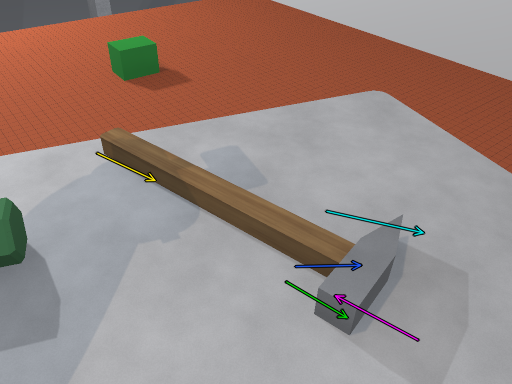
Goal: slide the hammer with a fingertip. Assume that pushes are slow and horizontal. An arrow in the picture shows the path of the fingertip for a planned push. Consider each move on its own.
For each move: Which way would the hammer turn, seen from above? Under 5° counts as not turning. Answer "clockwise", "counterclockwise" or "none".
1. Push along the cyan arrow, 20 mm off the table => clockwise
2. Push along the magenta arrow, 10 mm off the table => clockwise
